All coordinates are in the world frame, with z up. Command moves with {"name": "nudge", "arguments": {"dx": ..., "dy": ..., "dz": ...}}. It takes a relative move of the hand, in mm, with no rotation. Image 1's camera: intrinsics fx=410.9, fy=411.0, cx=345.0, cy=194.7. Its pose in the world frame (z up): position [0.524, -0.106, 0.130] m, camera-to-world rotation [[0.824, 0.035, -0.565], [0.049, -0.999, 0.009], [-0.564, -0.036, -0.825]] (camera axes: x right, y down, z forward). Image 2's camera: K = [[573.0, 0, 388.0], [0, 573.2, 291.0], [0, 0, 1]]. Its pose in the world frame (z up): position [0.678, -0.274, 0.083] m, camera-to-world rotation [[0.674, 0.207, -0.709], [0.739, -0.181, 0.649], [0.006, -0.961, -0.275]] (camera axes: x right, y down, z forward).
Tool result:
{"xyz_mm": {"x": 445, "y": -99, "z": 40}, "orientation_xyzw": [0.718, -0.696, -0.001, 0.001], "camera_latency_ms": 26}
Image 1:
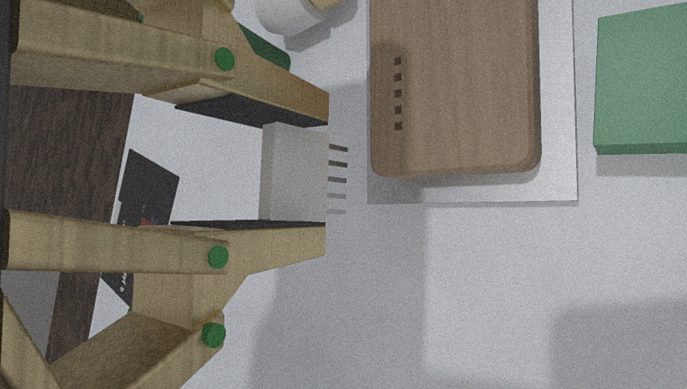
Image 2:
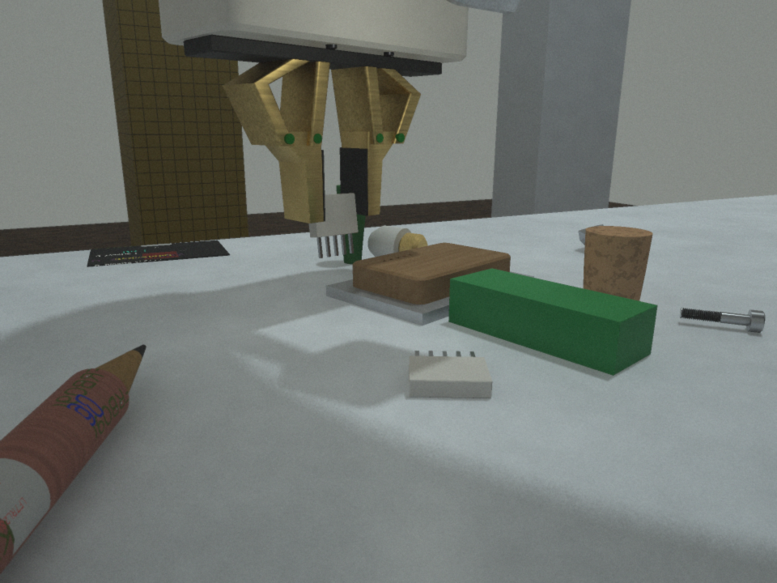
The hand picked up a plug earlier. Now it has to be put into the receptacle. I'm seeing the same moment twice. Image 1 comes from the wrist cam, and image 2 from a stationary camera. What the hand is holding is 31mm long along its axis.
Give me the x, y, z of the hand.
{"x": 445, "y": -99, "z": 40}
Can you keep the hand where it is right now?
{"name": "nudge", "arguments": {"dx": 0, "dy": 0, "dz": 0}}
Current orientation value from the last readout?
[0.718, -0.696, -0.001, 0.001]
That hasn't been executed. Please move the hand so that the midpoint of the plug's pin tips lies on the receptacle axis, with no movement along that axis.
{"name": "nudge", "arguments": {"dx": 16, "dy": 27, "dz": 0}}
